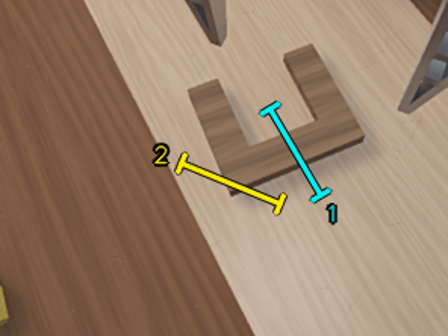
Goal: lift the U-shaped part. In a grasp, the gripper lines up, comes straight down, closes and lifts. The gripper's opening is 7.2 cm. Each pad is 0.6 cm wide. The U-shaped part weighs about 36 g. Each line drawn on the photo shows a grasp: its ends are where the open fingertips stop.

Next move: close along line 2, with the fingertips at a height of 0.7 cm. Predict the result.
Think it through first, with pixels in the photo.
Open fingertips: (181, 163) and (280, 203)
Way in: clear.
The fingers overlap it by 0.5 cm from their tips.
They meet a corner or a slope.
That's too steep for friction to hold.
Answer: It slips out as the fingers close.
